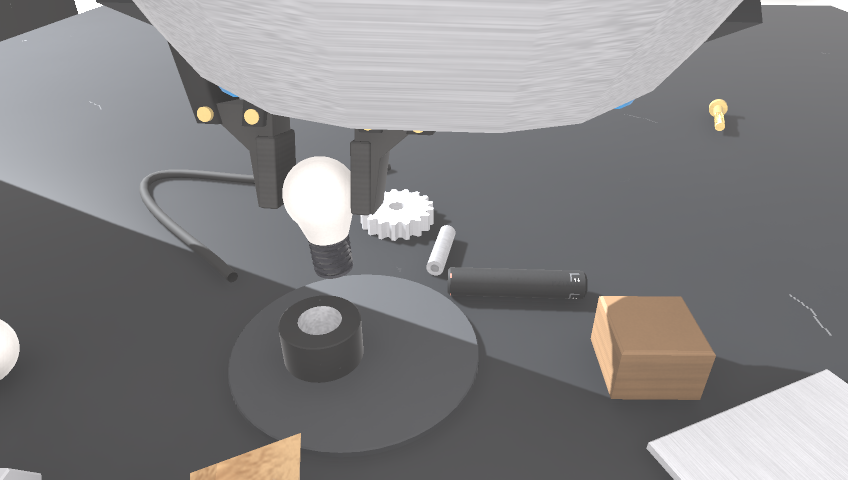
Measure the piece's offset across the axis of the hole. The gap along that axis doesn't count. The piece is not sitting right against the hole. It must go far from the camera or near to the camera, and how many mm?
Near to the camera, by 16.4 mm.

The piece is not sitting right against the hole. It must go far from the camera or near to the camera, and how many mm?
Near to the camera, by 16.4 mm.

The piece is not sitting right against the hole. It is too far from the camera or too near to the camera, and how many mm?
Too far from the camera, by 16.4 mm.

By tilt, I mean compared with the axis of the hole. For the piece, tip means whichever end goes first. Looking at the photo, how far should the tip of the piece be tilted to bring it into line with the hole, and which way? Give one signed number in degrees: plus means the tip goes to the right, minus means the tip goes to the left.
-3°

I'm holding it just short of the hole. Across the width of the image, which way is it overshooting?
To the right.
